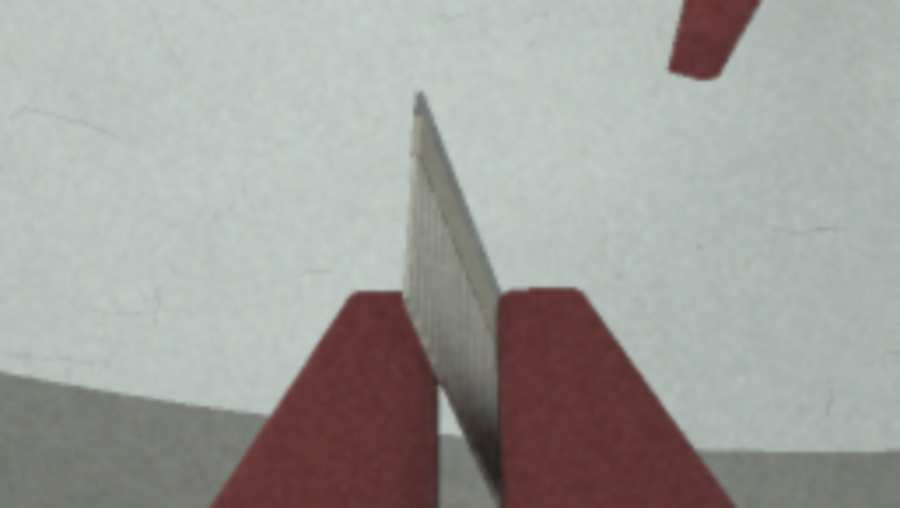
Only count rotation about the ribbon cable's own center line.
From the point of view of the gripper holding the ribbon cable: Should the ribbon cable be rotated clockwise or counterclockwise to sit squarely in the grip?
Clockwise
